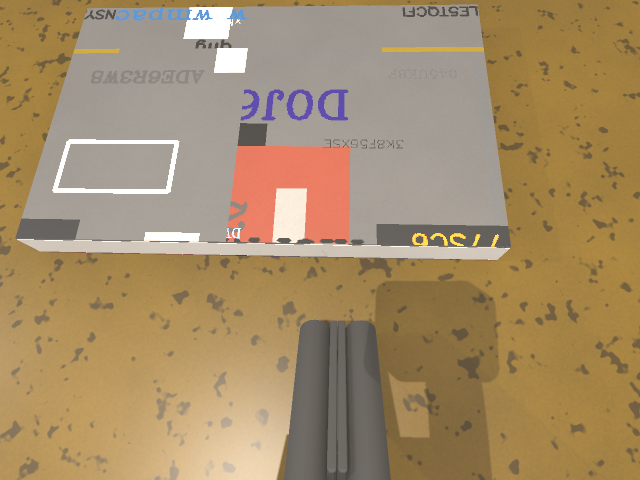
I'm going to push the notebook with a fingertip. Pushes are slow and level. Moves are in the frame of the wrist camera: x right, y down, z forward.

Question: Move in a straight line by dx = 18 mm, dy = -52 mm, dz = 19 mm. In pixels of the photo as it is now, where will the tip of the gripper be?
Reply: [390, 165]

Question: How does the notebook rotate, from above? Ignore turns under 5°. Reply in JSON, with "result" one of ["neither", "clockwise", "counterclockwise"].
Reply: {"result": "counterclockwise"}
